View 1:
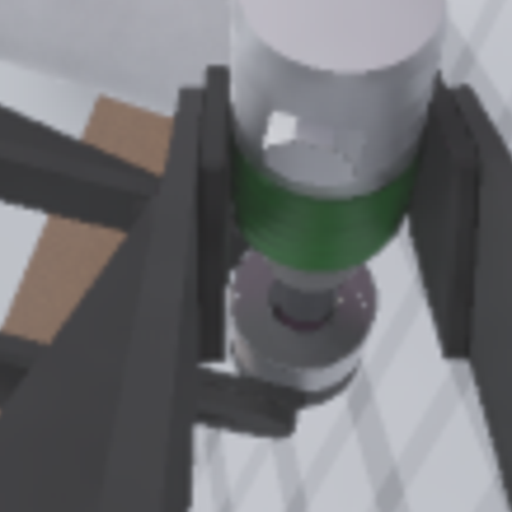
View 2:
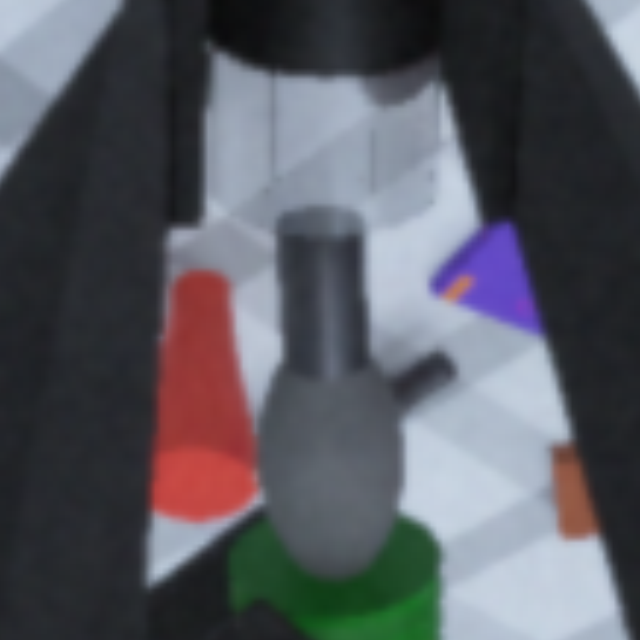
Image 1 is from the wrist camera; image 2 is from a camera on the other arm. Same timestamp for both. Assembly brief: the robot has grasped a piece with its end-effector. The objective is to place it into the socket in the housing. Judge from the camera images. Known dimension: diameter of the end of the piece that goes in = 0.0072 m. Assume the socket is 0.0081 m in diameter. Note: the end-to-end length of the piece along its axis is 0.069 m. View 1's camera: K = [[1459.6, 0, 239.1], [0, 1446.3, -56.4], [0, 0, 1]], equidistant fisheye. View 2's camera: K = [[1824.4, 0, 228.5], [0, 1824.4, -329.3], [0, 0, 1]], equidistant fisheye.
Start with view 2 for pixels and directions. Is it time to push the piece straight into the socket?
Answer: No. Tilt the piece's rear end 3.5 deg left, pivoting on its tip. Then guide it straight in.
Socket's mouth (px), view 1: (303, 299)
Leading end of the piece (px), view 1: (306, 294)
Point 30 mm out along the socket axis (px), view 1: (315, 219)
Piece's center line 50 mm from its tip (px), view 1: (328, 104)
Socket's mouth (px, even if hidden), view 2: (322, 191)
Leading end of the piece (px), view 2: (319, 221)
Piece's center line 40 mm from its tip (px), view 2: (339, 629)
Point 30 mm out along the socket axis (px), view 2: (315, 511)
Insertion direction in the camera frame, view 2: [0.00, -0.99, -0.12]
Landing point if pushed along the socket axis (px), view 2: (320, 190)
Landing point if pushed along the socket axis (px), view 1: (305, 300)
